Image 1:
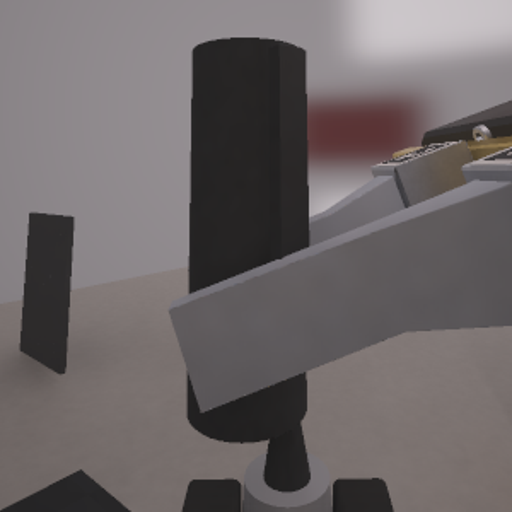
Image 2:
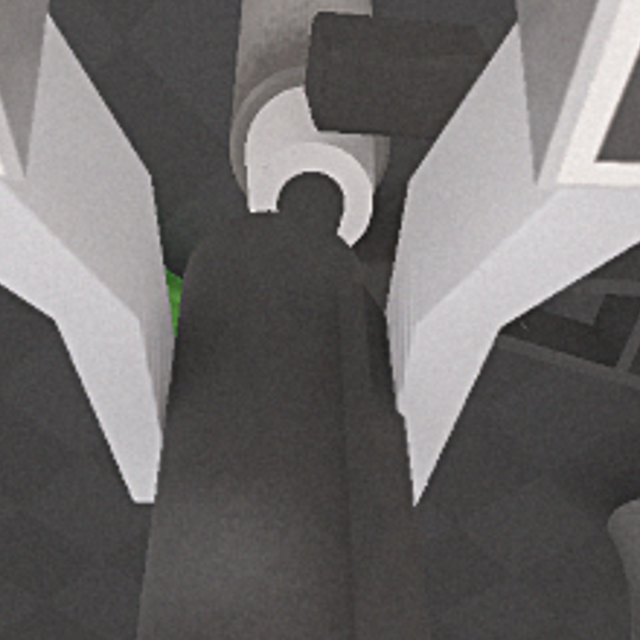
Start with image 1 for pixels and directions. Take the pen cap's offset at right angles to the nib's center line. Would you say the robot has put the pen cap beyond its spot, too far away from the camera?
Yes
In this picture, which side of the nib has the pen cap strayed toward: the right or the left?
It has strayed toward the left.
